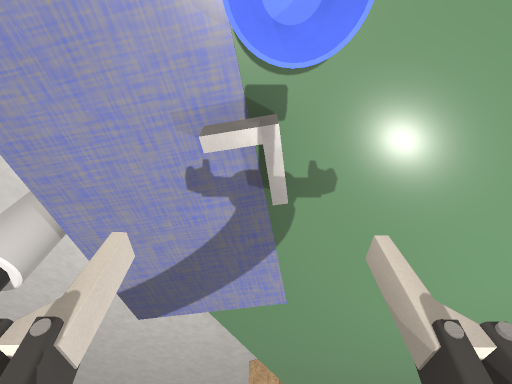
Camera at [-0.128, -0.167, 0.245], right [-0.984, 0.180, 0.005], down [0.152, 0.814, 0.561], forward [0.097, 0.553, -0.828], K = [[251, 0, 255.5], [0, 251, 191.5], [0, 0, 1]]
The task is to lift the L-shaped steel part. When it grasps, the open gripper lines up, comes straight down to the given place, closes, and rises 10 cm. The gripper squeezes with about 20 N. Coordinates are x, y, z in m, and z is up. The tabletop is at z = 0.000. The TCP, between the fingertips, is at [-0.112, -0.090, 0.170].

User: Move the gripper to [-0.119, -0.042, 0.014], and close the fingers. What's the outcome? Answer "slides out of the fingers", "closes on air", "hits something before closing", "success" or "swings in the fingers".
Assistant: success

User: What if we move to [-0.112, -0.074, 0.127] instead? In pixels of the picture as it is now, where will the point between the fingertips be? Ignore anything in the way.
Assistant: [257, 212]

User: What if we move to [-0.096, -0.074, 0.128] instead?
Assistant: [231, 217]

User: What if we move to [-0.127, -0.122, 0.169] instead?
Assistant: [275, 176]

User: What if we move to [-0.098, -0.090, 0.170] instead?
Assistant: [219, 250]
